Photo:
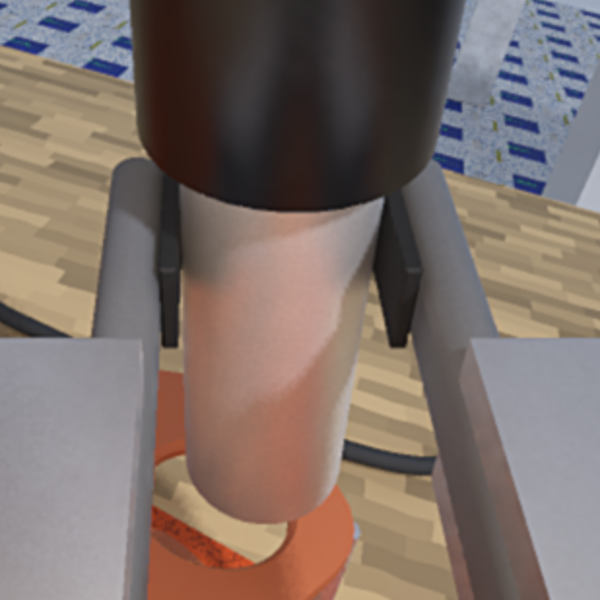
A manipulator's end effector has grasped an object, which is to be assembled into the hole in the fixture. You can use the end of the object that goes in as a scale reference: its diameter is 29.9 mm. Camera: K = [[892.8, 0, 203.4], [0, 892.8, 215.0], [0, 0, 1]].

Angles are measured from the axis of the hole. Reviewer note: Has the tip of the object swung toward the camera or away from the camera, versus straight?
The tip has swung 13° away from the camera.

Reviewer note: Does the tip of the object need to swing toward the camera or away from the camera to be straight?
The tip needs to swing 13° toward the camera.

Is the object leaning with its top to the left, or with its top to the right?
Top to the left

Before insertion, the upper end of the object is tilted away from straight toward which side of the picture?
Left

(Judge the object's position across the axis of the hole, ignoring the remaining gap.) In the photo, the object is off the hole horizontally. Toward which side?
The right side

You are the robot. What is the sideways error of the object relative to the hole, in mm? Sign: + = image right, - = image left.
+6.3 mm

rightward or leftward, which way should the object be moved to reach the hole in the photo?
leftward

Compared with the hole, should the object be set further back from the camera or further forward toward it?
Further forward

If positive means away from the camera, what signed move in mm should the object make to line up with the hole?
-3.2 mm
